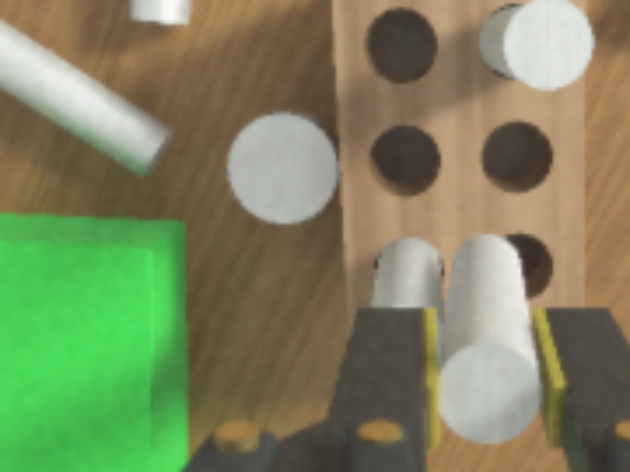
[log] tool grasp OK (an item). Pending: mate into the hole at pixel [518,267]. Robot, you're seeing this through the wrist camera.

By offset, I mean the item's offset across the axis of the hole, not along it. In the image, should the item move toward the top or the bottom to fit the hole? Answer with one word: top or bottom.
bottom
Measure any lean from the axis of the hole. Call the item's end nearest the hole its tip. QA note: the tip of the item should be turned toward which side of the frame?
Left
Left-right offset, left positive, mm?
7.8 mm
